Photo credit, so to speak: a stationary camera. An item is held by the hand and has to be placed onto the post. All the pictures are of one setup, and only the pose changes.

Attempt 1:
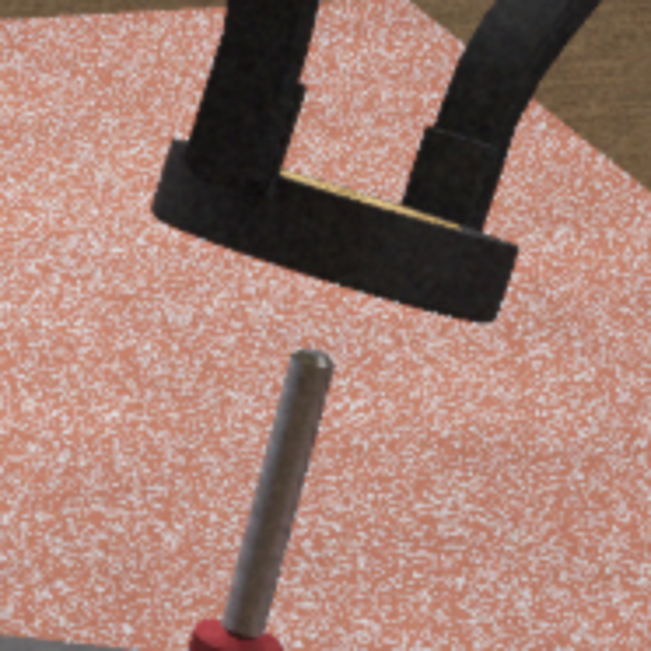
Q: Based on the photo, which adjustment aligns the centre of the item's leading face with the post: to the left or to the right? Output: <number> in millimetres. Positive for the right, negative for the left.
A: 2.0

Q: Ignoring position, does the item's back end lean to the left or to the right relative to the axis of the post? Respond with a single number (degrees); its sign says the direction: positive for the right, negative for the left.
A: 3

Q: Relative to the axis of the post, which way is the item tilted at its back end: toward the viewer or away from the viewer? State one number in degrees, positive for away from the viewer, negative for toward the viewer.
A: 6

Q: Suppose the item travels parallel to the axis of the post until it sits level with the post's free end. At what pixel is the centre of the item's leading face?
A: (299, 350)

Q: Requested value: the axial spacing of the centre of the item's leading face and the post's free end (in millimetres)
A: 11.0 mm

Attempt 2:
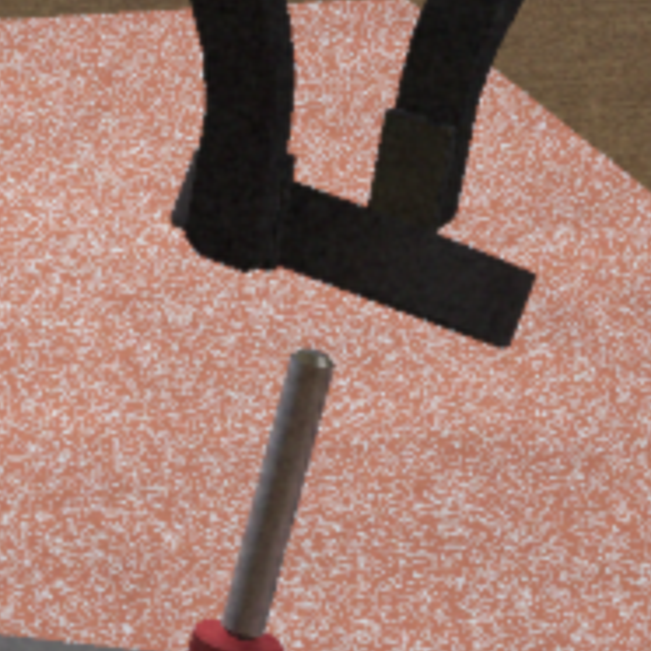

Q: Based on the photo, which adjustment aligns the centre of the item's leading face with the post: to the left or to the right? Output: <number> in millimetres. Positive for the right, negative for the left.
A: -0.5

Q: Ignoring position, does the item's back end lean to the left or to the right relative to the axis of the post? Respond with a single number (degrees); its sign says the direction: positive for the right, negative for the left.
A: 6

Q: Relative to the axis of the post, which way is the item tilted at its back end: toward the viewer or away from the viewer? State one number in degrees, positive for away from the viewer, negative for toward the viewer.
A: 9

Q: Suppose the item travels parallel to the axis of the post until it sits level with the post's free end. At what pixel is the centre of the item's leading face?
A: (318, 356)

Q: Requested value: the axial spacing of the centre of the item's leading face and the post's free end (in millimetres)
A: 9.2 mm

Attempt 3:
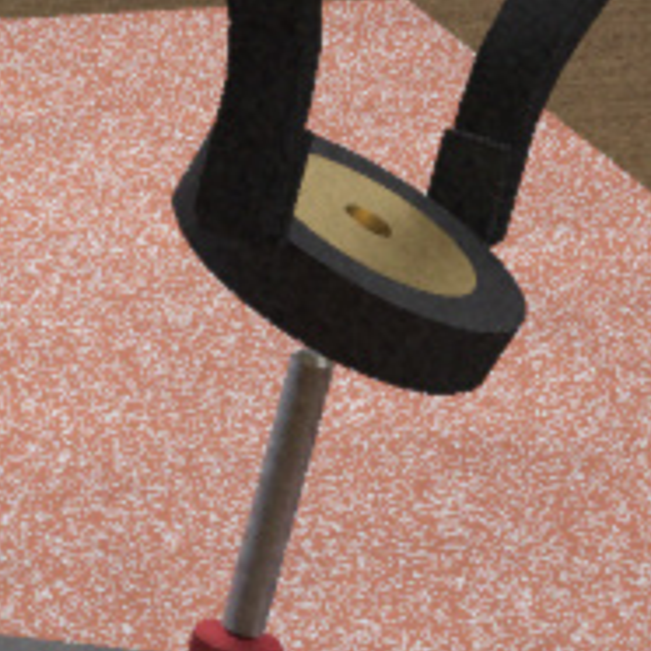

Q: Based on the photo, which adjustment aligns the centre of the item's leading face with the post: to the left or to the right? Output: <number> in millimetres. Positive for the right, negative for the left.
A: 0.6

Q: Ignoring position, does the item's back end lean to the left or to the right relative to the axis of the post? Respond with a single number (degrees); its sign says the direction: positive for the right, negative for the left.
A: 16

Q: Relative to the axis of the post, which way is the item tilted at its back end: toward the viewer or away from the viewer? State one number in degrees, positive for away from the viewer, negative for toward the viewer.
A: -11

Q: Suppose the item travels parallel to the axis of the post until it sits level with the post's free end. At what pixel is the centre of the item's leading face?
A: (309, 355)

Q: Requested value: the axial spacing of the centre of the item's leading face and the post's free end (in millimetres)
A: 9.2 mm

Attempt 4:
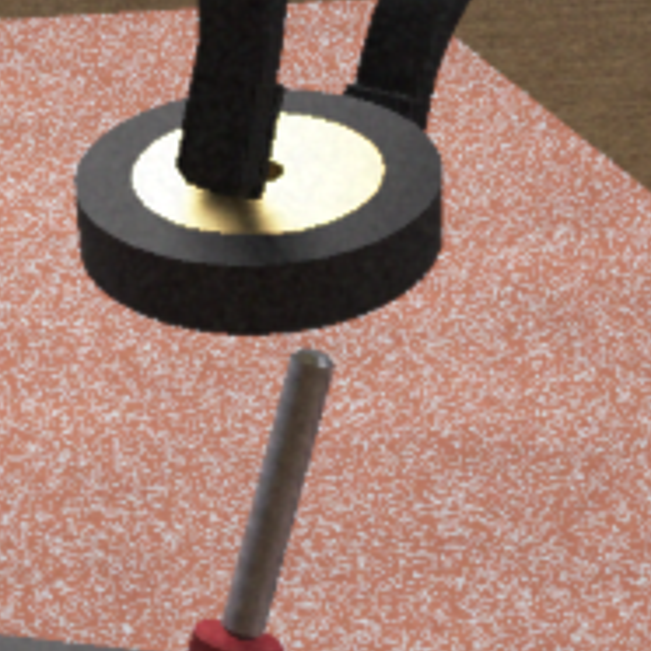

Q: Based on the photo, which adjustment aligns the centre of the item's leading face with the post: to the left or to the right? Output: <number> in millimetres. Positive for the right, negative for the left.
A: 10.3

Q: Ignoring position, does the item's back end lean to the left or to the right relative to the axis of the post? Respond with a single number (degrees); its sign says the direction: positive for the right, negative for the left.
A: -14

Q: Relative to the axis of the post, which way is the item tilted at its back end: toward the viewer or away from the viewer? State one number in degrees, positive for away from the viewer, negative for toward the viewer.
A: -22

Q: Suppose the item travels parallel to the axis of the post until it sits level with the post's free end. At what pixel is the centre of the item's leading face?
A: (236, 335)

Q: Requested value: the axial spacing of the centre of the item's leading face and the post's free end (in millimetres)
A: 12.5 mm
